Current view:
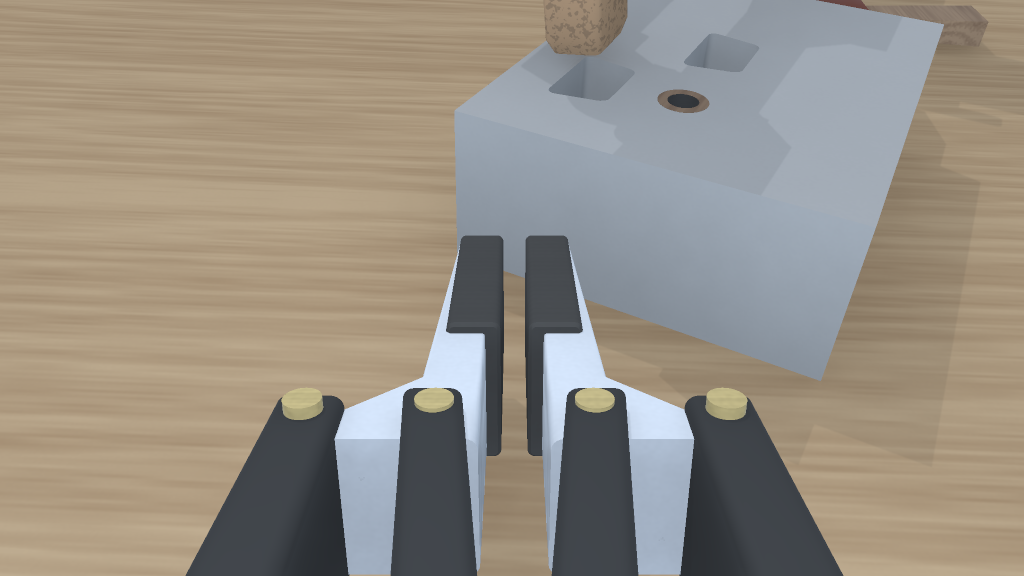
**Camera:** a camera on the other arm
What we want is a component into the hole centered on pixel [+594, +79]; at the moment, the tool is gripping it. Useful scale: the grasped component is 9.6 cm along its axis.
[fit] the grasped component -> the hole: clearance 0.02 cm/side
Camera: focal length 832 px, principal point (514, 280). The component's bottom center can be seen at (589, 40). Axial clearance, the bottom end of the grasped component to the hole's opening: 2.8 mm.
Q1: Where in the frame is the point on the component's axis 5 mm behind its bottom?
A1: (588, 19)

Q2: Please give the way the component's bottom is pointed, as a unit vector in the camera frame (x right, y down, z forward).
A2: [0.08, 0.77, 0.63]

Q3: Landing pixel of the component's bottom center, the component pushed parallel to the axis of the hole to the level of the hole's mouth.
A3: (588, 51)

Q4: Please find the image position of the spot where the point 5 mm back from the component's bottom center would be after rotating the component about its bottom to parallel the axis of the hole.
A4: (591, 19)

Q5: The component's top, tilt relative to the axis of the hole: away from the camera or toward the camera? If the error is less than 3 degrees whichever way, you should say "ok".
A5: ok

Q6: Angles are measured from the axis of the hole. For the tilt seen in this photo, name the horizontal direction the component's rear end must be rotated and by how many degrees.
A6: Right, 6°

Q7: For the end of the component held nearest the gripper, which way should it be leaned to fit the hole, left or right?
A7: right

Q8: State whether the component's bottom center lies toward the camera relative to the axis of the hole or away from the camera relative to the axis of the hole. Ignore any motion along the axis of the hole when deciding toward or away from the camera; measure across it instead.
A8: Away

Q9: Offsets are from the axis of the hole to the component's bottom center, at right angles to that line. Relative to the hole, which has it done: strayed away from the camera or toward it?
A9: away

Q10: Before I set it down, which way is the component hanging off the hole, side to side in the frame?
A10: Left

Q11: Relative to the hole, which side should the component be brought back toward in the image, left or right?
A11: Right
